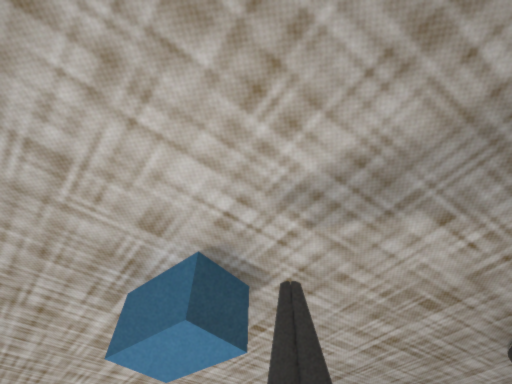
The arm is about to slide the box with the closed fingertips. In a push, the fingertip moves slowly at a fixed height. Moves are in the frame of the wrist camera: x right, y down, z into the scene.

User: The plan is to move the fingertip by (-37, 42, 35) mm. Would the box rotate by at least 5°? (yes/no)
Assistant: yes

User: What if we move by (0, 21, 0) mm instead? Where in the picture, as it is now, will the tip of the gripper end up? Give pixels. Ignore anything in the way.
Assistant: (289, 334)

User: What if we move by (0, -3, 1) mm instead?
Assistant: (289, 278)
